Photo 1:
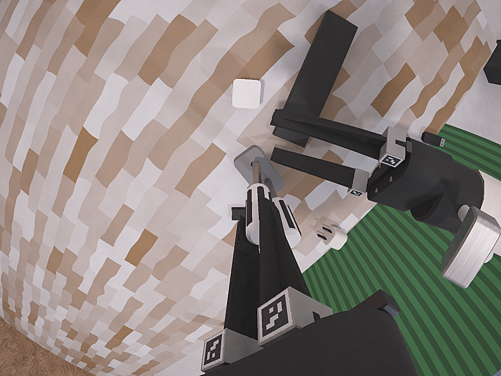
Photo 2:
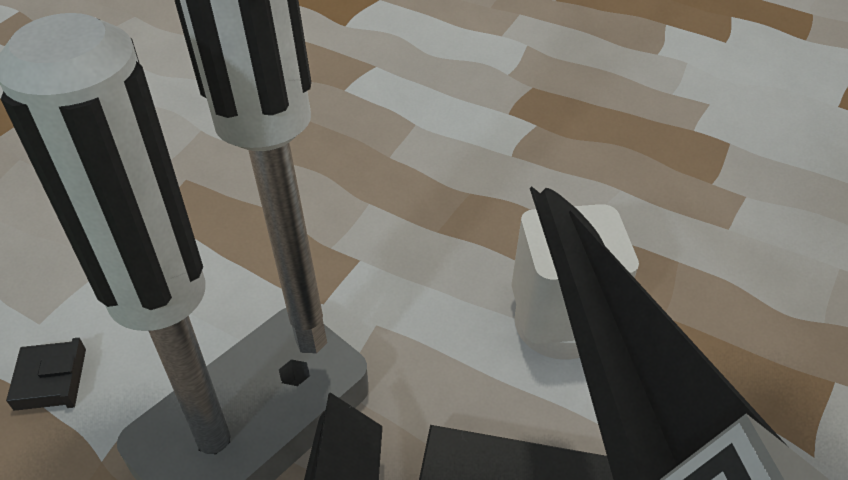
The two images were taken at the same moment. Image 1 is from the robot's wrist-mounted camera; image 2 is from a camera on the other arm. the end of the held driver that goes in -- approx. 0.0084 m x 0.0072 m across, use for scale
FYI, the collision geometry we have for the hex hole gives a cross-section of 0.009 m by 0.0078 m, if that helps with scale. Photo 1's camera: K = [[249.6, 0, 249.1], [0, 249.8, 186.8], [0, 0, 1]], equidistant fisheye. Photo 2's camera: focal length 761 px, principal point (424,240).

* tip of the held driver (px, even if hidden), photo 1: (256,163)
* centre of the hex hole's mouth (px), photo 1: (254,164)
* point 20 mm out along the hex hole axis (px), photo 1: (256,170)
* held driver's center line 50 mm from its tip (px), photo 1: (257,183)
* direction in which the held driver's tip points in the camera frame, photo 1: [0.00, -0.45, 0.89]
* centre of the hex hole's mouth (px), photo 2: (294,372)
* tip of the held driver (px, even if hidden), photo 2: (311,343)
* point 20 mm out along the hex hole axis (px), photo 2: (285,328)
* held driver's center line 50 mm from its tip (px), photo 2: (279,192)
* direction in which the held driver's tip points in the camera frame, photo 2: [0.04, 0.73, 0.68]
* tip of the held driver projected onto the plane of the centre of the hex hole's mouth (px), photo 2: (316,370)
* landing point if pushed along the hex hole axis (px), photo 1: (254,159)

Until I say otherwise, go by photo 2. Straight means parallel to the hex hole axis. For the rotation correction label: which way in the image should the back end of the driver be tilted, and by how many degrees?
Right, 2°

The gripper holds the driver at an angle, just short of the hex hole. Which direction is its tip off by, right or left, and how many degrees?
Right, 2 degrees

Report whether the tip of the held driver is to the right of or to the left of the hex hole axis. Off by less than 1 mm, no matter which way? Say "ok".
right

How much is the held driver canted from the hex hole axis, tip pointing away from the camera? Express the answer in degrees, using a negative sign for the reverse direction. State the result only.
-5

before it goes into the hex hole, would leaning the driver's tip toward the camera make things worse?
yes
